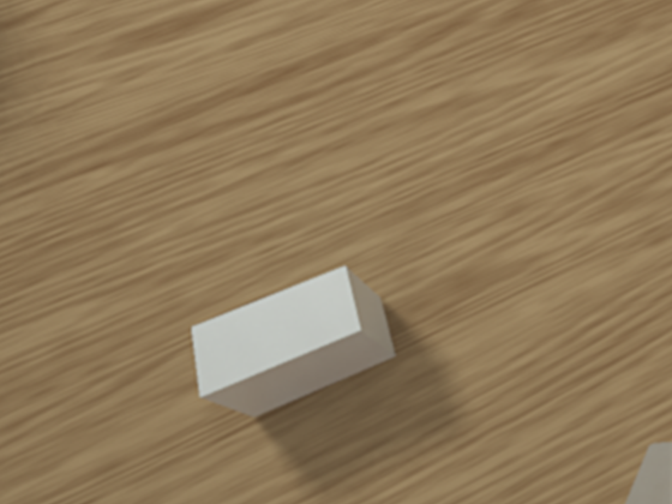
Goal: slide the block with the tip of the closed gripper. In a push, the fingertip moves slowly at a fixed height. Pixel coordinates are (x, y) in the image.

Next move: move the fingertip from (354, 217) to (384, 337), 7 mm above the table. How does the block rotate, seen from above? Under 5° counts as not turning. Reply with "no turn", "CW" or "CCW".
CW
